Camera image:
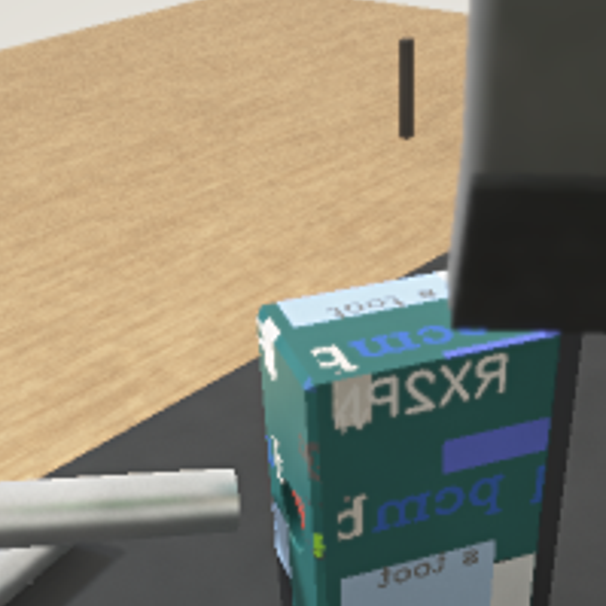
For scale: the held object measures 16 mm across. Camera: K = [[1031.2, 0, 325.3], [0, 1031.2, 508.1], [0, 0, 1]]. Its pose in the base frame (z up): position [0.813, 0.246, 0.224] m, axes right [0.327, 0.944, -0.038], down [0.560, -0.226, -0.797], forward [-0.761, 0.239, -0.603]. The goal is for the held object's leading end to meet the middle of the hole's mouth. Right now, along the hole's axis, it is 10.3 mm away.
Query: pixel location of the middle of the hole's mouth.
(291,515)

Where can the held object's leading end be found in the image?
(233,500)

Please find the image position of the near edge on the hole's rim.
(299,514)

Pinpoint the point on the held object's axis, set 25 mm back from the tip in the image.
(131,506)

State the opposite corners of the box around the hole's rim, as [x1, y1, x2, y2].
[281, 481, 303, 550]

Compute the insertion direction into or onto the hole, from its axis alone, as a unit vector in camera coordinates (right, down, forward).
[0.94, -0.23, 0.24]

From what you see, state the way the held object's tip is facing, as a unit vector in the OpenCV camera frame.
[0.96, -0.07, 0.26]

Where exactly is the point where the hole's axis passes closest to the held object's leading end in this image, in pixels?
(250,525)

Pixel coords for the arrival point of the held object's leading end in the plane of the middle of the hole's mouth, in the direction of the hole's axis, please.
(272,490)

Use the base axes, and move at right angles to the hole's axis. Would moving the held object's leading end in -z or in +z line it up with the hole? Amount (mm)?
4 mm +z

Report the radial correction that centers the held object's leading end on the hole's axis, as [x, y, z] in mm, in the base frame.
[16.6, 0.0, 3.9]

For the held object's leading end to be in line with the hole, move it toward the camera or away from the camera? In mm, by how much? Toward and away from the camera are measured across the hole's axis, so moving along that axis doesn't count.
Can't tell exactly from this view: somewhere between 24 mm toward and 9 mm toward. A closer look or another angle would help.

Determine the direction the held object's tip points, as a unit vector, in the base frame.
[0.08, 0.99, -0.14]

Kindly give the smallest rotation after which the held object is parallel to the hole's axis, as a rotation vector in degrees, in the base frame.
[8, 0, 5]
